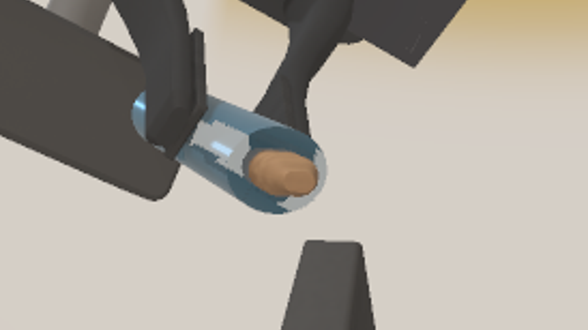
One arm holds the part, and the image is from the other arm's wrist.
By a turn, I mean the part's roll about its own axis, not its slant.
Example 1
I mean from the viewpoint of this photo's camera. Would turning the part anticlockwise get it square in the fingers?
no
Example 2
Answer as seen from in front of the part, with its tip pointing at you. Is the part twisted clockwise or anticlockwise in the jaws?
anticlockwise
